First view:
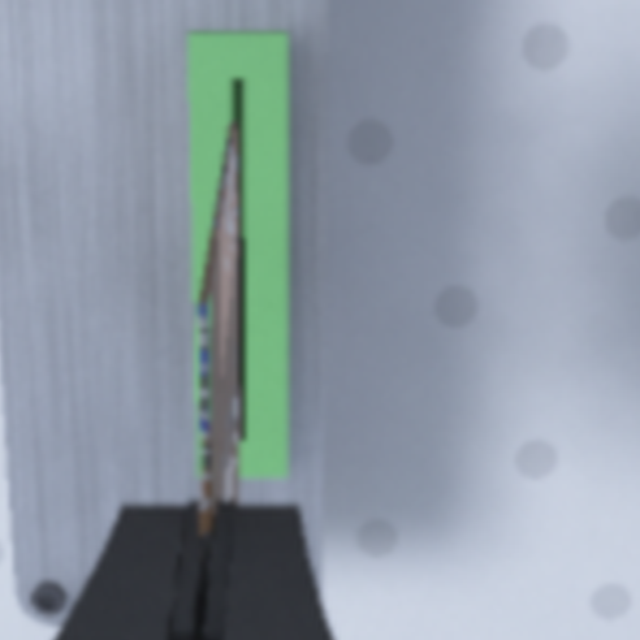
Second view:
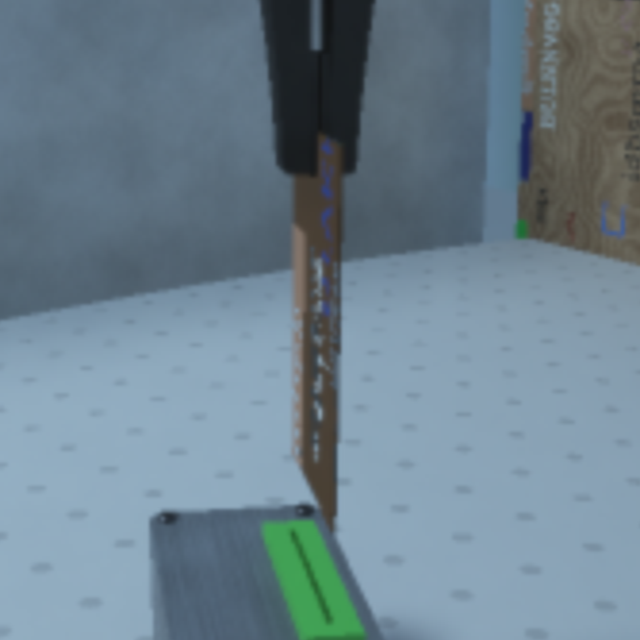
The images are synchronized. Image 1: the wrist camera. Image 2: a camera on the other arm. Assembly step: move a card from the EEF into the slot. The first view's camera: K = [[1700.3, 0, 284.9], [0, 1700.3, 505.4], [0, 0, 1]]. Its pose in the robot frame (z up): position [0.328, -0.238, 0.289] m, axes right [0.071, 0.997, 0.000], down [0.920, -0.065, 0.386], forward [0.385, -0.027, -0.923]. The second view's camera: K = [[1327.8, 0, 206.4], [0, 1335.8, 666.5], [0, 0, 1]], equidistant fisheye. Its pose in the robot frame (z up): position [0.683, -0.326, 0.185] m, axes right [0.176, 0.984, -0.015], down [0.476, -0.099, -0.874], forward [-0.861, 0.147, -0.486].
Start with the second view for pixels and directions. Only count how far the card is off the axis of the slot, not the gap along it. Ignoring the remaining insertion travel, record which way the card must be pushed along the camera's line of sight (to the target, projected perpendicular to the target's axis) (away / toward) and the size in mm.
Away, 1.6 mm

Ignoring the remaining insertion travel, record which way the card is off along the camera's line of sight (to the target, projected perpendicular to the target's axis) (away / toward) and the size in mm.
Toward, 1.6 mm

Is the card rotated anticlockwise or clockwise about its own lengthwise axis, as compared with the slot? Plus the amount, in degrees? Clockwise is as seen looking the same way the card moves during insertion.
0°

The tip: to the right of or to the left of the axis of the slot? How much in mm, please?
0.2 mm right

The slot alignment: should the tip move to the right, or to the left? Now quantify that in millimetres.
0.2 mm left

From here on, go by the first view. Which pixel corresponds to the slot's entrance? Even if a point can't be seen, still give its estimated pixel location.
x=239, y=267

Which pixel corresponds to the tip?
x=234, y=322

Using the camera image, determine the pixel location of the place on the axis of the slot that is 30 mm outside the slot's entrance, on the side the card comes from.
x=234, y=326

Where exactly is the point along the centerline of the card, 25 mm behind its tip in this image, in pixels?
x=229, y=380

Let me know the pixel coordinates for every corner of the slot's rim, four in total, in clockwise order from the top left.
x=231, y=82, x=243, y=82, x=247, y=438, x=235, y=438

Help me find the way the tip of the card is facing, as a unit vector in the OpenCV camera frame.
[0.00, -0.39, 0.92]

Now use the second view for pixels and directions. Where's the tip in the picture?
x=312, y=490

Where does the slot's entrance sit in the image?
x=310, y=573

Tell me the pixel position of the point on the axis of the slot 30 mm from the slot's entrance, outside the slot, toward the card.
x=312, y=459

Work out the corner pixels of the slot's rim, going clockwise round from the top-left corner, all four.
x=289, y=531, x=295, y=530, x=333, y=622, x=326, y=622

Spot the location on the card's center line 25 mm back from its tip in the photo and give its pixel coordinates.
x=313, y=391

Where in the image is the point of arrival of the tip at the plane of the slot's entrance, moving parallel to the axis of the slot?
x=310, y=576

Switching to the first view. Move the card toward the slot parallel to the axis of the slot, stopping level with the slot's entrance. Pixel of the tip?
x=239, y=278
